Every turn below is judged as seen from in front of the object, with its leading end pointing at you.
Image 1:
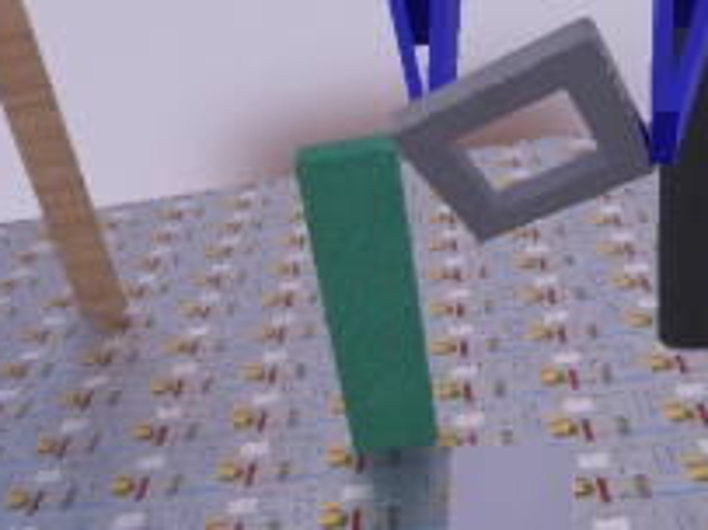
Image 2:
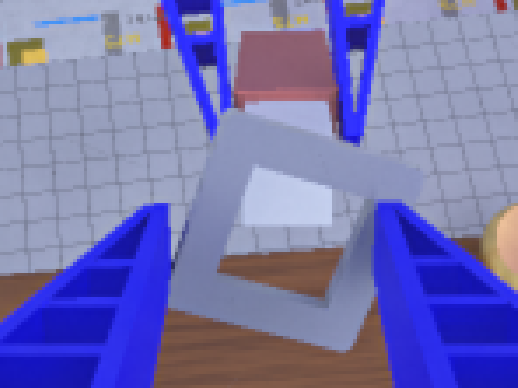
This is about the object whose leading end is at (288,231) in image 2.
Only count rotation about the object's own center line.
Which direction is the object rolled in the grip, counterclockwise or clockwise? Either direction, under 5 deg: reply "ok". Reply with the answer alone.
counterclockwise
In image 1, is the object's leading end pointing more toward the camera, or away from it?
toward
